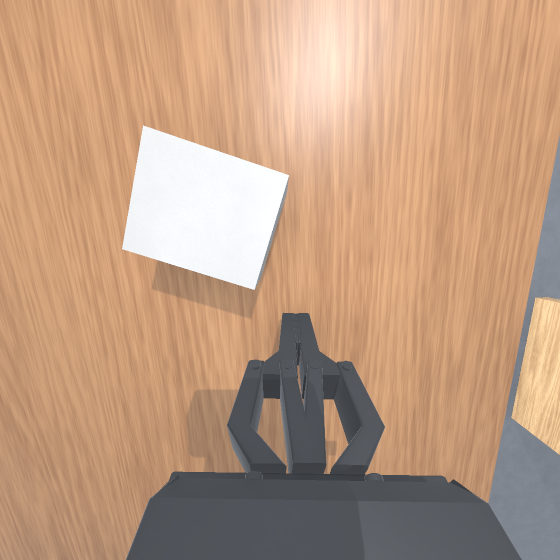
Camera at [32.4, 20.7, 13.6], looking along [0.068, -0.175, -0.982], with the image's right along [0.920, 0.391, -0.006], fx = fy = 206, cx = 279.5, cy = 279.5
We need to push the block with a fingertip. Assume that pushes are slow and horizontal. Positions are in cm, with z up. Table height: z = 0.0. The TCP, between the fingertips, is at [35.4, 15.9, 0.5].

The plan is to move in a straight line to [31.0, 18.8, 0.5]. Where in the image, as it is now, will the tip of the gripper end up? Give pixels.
[249, 260]

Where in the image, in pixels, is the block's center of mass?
[214, 217]

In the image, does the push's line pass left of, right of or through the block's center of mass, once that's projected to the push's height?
Through it

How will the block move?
It slides along with almost no turn.
